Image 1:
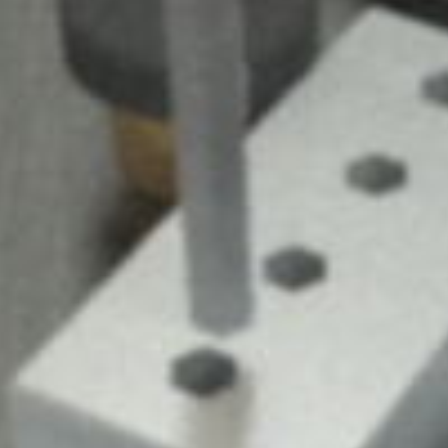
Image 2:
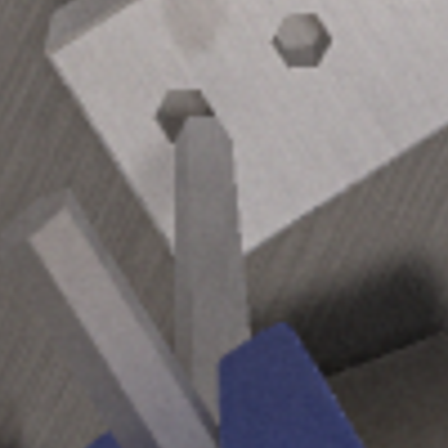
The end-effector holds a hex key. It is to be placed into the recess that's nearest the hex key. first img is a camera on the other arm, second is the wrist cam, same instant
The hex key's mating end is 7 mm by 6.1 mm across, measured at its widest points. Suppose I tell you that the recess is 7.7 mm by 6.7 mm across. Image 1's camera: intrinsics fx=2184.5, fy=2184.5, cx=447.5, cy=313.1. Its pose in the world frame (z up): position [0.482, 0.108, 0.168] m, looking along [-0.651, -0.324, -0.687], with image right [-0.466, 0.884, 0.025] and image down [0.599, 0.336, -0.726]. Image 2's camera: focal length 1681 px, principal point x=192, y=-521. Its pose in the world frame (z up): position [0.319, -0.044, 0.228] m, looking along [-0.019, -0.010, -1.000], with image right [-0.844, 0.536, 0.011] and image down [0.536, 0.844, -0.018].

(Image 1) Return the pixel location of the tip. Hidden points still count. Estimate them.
x=222, y=317
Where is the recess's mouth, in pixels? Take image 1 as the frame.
x=203, y=372
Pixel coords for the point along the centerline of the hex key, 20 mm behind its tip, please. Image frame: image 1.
x=212, y=155
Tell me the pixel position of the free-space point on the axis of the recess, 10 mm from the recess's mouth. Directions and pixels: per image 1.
x=197, y=297
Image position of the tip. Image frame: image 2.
x=203, y=140
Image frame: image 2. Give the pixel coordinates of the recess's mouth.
x=184, y=116
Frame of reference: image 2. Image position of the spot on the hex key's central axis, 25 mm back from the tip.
x=207, y=229
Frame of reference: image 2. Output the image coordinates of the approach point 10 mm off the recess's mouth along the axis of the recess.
x=185, y=146
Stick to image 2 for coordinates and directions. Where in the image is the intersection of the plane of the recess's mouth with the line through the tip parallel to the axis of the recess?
x=202, y=120
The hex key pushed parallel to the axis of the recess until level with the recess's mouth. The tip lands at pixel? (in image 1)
x=225, y=368
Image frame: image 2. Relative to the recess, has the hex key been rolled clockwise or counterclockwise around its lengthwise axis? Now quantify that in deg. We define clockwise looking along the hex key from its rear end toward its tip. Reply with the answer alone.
0.0°
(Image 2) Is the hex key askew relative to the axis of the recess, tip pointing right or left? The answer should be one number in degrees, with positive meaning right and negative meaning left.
0.0
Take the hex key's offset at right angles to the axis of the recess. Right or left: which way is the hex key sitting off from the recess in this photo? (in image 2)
right
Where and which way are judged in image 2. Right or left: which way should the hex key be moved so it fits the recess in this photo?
left
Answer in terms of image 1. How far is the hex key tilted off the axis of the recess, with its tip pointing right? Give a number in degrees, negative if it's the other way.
0.0
